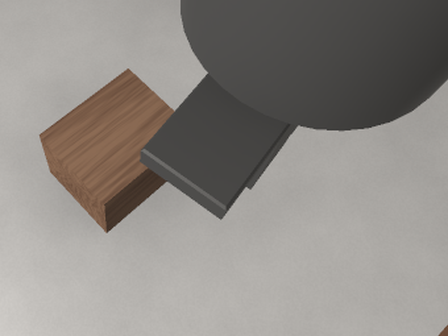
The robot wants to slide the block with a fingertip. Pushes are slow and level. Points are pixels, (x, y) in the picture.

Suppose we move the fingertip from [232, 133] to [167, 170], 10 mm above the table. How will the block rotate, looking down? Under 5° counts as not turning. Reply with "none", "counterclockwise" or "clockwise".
clockwise
